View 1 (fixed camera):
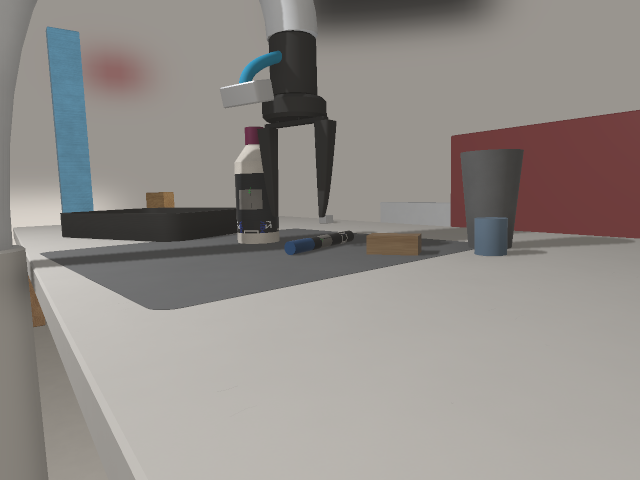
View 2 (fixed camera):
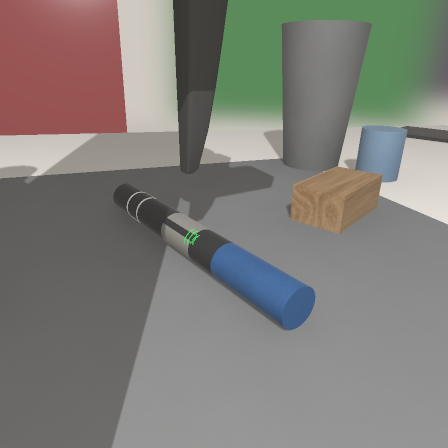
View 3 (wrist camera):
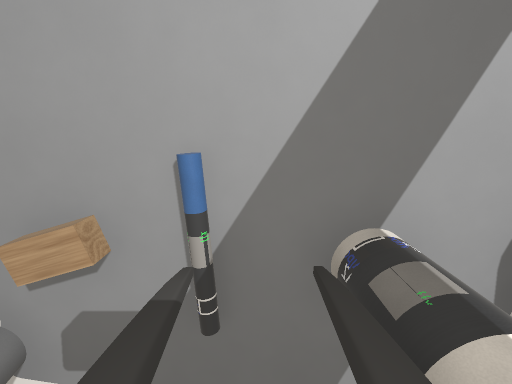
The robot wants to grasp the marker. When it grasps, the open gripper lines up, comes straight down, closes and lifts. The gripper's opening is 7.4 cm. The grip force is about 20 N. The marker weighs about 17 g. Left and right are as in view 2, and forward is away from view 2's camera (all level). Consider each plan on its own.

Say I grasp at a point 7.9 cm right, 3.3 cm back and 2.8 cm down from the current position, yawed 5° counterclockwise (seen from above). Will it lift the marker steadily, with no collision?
No

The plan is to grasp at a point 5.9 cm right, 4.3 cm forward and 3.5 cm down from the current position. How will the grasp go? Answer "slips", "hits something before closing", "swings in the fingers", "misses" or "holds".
hits something before closing

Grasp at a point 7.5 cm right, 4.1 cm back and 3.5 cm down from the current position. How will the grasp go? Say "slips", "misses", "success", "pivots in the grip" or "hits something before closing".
misses

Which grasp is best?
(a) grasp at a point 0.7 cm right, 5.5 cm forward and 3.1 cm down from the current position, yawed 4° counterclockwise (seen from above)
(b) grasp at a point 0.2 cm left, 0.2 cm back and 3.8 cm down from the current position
(a)

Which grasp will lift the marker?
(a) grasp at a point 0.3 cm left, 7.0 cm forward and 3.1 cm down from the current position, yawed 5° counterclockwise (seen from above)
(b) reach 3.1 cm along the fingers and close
(a)

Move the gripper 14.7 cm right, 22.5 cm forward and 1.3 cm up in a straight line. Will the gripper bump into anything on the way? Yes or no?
Yes

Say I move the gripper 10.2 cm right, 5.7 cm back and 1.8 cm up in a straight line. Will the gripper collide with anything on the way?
No

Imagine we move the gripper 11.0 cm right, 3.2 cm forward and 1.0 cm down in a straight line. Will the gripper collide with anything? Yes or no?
No
